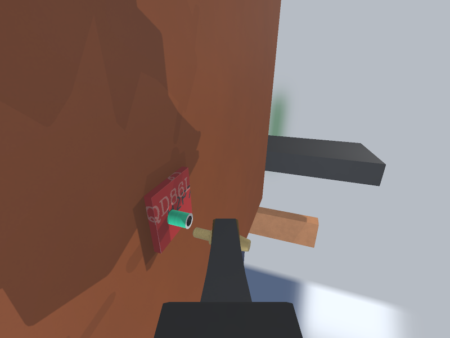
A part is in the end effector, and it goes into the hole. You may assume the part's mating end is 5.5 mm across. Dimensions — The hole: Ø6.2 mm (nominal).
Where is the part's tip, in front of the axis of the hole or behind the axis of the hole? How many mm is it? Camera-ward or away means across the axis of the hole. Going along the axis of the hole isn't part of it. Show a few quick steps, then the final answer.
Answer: Tip at [194, 231], hole at [189, 221]
Gap along the axis ≈ 5.6 mm
Pushed straight in, it lands at [185, 229]
Its miss has a component of 1.2 px toward the viewer
Scale that way ≈ 0.71 px/mm
Offset = 1.2 / 0.71 = 1.7 mm
So: 1.7 mm in front
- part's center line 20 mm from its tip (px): [227, 240]
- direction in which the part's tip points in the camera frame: [-0.92, -0.11, 0.37]
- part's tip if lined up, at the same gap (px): [197, 223]
